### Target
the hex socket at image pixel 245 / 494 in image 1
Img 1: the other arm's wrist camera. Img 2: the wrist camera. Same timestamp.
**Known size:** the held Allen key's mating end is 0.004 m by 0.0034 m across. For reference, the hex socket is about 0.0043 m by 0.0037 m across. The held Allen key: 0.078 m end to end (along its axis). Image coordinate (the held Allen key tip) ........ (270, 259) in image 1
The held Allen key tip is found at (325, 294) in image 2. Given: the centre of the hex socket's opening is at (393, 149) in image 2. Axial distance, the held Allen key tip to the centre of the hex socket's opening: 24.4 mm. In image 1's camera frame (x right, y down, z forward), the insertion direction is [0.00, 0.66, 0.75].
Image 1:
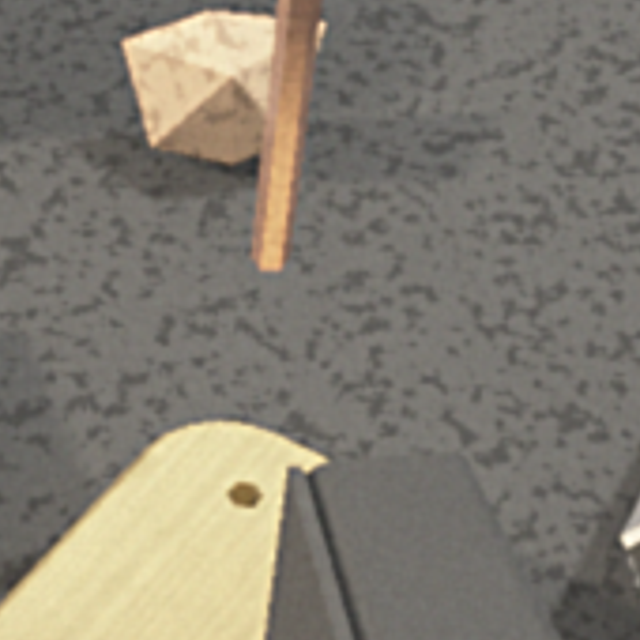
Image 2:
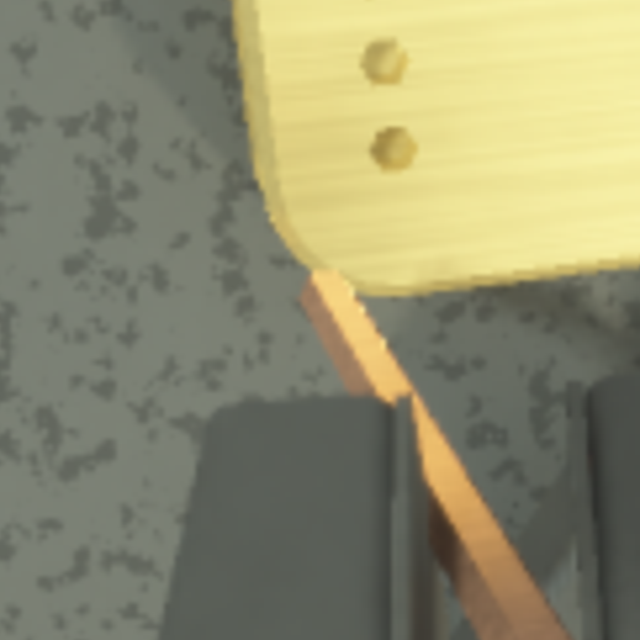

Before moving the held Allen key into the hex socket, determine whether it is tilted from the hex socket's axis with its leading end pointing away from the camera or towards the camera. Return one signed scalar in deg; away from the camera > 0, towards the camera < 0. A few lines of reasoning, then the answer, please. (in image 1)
If it were straight, the held Allen key would be seen about 50° from end-on
It's seen about 48° from end-on
Its back end leans 50 - 48 = 2° towards the camera, so its leading end points away from the camera
Answer: 2
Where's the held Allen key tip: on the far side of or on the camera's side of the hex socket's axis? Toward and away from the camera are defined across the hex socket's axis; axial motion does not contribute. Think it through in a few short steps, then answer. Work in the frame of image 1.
Image 1: leading end at (270, 259), hex socket at (245, 494)
Image 2: leading end at (325, 294), hex socket at (393, 149)
Let g be the gap along the axis, d the offset away from image 1's camera, and s the offset to the right in image 1
s ≈ -0.7 mm
In image 1 it looks 24.2 mm out along the axis: 0.69 g + 0.73 d = 24.2
In image 2 it looks -10.3 mm across the axis (right is positive): -1.0 d + 0.08 s = -10.3
Solving: g = 24.2 mm, d = 10.2 mm
Answer: far side
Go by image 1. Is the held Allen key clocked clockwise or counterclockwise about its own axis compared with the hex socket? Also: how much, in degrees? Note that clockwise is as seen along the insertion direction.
0°
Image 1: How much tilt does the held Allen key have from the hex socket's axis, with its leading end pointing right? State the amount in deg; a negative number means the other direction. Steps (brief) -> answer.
Leading end at (270, 259)
20 mm back along its center line: (288, 100)
If it were straight, that would be at (292, 96)
The difference has a component of 2.9 px left
At about 10.65 px/mm, that's 2.9 / 10.65 = 0.3 mm
Its back end leans asin(0.3 / 20) = 1° that way, so its leading end points right
Answer: 1
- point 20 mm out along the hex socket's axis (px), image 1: (263, 359)
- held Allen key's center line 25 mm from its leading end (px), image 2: (383, 393)
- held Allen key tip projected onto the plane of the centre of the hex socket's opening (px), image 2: (293, 220)
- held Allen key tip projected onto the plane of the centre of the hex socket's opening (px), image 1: (247, 427)
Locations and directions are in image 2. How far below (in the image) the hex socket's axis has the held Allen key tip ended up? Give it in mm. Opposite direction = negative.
5.5
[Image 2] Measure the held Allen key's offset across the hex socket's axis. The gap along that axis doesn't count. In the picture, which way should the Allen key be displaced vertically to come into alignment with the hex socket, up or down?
Up
